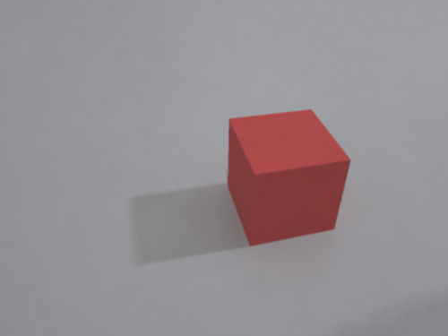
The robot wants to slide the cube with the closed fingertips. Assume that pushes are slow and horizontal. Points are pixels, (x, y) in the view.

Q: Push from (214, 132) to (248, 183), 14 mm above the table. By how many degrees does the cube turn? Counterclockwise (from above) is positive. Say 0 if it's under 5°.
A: 39
